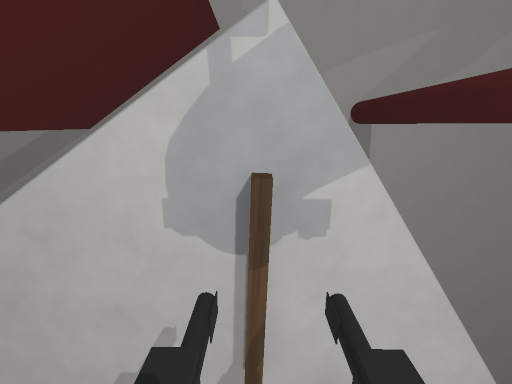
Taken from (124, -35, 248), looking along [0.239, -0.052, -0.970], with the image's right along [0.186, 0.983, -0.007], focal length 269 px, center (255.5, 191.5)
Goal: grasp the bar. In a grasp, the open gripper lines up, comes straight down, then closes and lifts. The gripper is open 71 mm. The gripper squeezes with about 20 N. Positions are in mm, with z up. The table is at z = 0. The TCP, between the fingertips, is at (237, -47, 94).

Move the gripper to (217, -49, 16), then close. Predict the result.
It's held firmly, and lifts cleanly.

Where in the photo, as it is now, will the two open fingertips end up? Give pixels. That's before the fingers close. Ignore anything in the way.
(222, 229) and (299, 229)
